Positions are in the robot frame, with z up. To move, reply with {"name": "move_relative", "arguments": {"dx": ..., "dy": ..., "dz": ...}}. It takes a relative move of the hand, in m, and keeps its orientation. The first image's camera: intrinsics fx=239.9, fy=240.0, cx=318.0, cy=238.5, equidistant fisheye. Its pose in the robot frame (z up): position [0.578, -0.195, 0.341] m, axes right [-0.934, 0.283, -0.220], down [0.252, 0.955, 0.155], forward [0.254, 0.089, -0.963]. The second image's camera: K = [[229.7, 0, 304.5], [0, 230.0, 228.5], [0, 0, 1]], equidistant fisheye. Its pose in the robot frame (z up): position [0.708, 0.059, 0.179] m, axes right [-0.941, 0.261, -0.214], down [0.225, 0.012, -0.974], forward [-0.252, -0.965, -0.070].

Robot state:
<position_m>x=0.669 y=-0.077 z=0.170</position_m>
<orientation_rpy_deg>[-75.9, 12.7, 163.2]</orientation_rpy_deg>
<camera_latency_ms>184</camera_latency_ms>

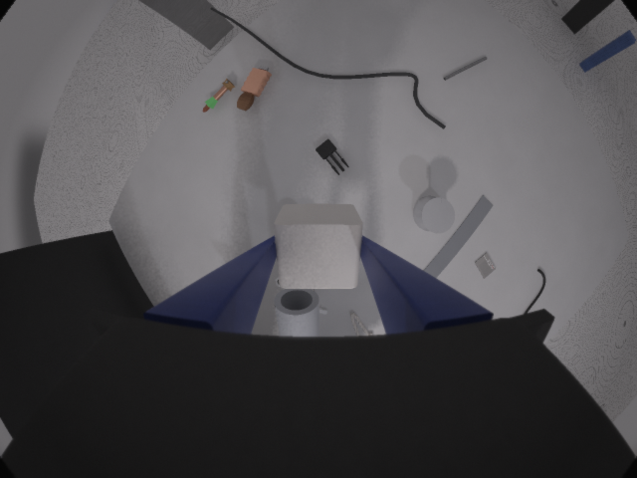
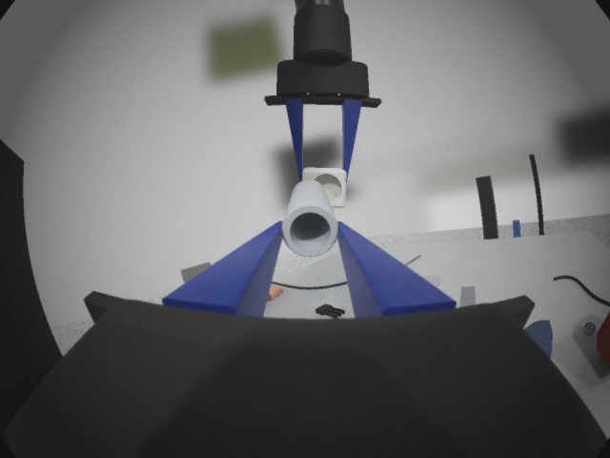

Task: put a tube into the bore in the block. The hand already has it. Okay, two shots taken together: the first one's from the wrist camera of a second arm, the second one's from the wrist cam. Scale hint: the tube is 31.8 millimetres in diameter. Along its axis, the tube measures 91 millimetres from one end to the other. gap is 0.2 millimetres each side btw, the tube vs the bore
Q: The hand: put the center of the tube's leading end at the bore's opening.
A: {"name": "move_relative", "arguments": {"dx": -0.025, "dy": -0.016, "dz": 0.005}}
